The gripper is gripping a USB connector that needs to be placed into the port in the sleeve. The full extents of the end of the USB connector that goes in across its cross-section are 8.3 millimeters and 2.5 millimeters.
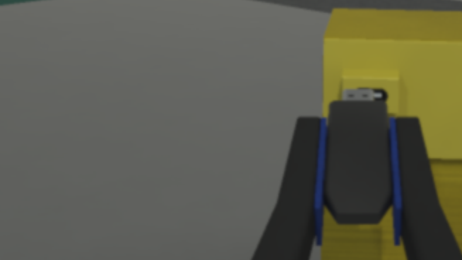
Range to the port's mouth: 21.3 cm
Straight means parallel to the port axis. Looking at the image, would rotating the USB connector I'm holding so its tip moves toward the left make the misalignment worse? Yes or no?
Yes
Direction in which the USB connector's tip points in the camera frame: [0.00, -0.44, 0.90]
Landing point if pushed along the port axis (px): (360, 70)
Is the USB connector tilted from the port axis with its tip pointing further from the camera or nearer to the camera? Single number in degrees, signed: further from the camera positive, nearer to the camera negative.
-17
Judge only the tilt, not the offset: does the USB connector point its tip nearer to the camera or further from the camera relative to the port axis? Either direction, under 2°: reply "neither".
Nearer
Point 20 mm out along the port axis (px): (369, 118)
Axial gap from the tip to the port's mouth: 21 mm
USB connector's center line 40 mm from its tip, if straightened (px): (352, 149)
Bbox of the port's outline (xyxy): [355, 90, 385, 101]
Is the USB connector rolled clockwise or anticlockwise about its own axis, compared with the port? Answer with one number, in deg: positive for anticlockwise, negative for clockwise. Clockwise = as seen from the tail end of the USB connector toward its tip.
+1
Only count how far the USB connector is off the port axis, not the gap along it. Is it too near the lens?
Yes
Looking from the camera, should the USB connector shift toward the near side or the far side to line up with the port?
Far side
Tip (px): (358, 92)
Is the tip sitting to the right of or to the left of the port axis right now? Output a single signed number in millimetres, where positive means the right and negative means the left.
-3
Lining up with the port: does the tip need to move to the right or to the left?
Right
